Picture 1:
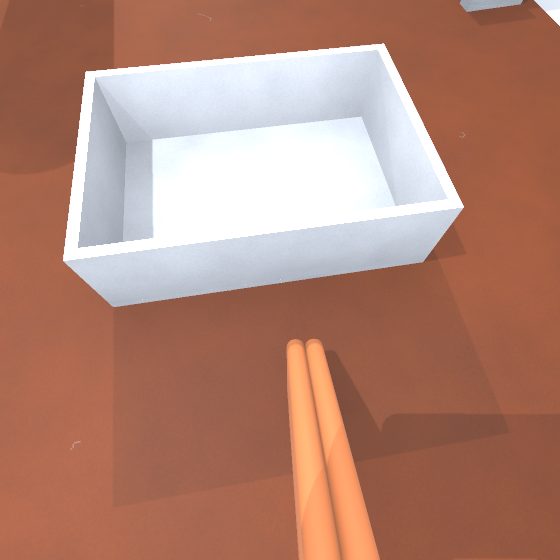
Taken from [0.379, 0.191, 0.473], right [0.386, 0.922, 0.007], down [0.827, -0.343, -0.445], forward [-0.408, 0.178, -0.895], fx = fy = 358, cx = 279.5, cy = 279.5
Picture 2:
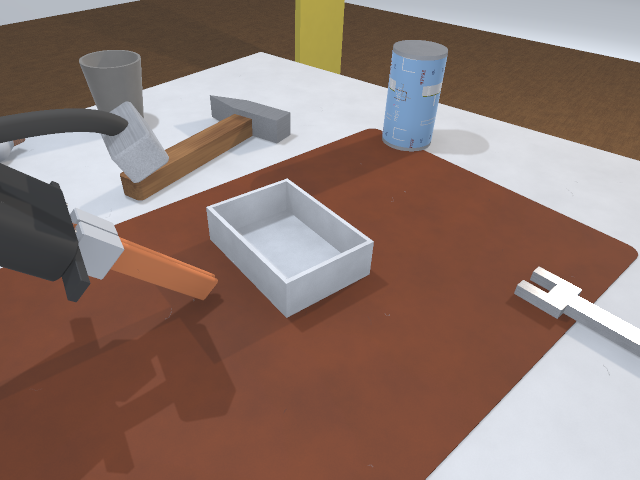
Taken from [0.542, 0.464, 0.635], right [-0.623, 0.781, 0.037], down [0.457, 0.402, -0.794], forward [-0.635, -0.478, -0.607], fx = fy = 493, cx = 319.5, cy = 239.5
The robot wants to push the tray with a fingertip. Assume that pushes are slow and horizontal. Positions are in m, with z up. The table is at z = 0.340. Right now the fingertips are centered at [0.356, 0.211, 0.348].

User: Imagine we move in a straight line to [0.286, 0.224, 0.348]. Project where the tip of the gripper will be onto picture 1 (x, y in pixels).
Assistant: [266, 204]

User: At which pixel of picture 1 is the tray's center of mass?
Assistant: [256, 177]

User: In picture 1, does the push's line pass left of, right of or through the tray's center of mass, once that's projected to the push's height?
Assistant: Through it

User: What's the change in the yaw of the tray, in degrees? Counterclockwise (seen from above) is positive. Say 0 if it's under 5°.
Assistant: 0

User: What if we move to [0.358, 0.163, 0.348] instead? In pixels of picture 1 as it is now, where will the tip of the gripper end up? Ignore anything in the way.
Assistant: [173, 426]
